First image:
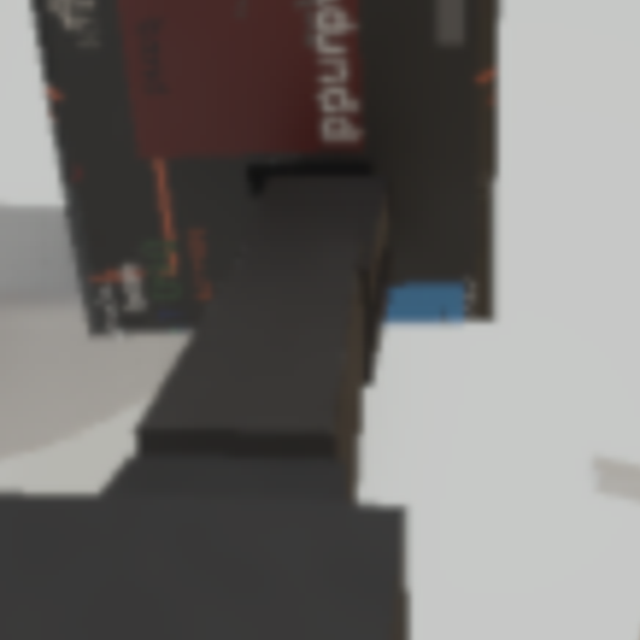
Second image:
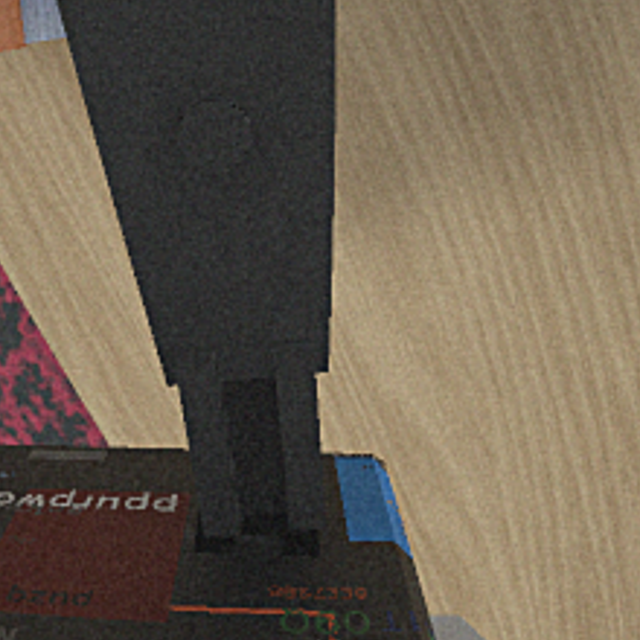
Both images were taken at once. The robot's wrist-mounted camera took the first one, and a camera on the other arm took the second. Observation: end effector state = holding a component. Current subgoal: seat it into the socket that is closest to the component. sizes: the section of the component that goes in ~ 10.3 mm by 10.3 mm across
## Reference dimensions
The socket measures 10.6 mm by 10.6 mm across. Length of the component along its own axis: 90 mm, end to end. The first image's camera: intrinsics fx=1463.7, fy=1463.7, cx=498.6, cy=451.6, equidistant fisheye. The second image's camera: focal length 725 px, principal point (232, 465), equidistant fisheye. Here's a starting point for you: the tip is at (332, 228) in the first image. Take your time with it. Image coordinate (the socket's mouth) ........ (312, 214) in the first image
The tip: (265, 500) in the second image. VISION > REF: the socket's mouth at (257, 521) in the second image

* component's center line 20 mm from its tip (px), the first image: (298, 349)
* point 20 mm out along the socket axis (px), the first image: (303, 359)
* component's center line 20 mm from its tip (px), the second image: (240, 288)
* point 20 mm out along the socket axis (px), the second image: (263, 300)
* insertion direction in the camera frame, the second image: [-0.01, 0.89, 0.46]
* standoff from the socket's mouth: 1 mm
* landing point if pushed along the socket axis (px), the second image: (265, 511)
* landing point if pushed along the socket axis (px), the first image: (332, 220)
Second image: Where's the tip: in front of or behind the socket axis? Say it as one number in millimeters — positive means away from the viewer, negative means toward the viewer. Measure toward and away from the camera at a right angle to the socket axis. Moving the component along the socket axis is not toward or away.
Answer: 2
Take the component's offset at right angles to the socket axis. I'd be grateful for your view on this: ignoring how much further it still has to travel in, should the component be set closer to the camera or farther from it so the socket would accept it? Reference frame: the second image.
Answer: closer
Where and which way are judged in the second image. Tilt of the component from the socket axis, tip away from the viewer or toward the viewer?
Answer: away
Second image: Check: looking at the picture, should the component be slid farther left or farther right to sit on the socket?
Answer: Farther left
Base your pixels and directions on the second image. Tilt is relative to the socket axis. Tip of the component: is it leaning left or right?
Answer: Right.
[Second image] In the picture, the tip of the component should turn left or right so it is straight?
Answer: left
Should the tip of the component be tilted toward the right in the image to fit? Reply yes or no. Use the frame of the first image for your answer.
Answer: no
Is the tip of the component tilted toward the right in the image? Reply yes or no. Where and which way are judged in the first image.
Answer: yes
